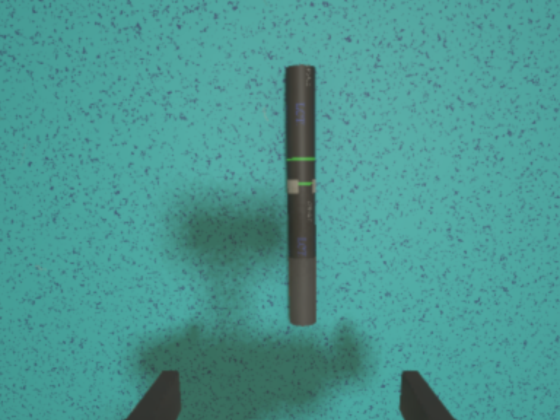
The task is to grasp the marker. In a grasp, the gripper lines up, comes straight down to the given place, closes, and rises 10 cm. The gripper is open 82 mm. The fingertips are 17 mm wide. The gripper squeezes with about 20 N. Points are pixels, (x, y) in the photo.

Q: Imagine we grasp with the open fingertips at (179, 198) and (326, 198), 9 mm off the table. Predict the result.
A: It's held firmly, and lifts cleanly.
